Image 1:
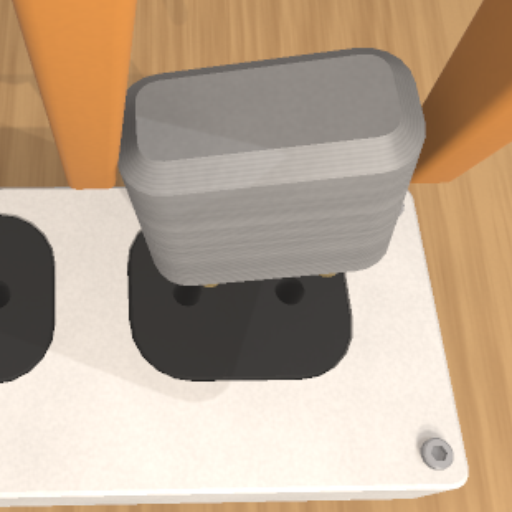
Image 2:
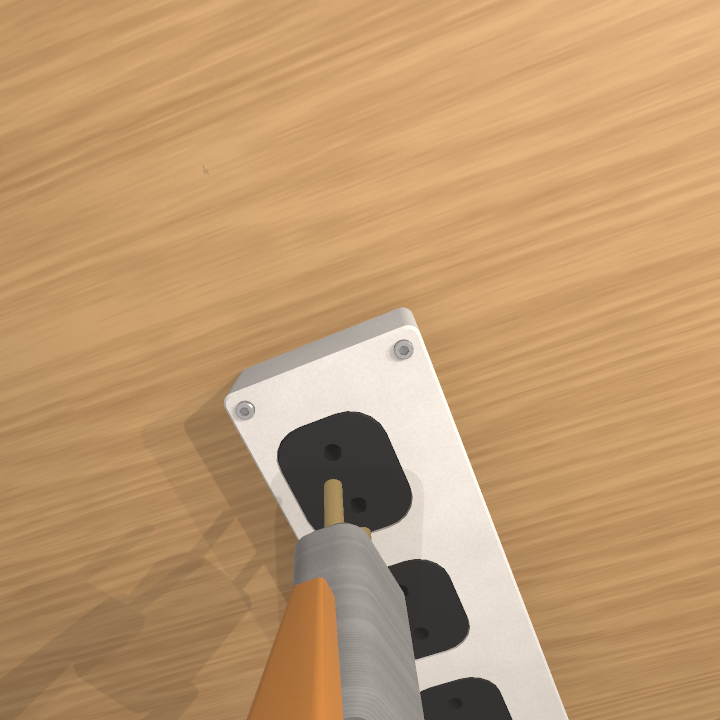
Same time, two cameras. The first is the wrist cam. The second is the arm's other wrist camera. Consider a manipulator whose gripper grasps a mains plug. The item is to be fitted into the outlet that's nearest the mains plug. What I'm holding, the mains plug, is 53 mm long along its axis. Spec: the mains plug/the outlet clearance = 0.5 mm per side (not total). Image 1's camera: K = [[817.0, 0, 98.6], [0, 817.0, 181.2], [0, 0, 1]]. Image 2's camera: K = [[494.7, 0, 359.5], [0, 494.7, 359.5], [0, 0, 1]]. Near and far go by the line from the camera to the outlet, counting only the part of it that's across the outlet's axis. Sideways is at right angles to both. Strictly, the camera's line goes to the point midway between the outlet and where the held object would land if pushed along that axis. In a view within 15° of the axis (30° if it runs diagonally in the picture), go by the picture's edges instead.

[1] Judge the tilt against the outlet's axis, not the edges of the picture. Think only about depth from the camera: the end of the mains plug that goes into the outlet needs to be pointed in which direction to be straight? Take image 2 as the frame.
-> Away from the camera
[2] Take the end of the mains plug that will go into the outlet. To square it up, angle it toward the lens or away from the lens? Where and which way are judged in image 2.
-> Away from the lens
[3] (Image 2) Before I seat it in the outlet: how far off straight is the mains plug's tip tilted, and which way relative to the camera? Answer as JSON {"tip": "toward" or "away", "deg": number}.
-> {"tip": "toward", "deg": 11}
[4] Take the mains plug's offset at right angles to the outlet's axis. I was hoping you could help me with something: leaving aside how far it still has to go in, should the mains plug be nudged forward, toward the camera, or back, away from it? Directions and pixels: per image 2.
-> back
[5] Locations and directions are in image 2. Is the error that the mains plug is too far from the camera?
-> No
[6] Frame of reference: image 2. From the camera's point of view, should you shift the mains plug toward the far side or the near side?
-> The far side
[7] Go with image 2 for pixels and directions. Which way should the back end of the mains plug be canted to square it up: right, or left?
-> It should be canted left.
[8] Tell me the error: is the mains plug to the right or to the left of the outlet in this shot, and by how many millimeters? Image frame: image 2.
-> To the right, 1.0 millimeters
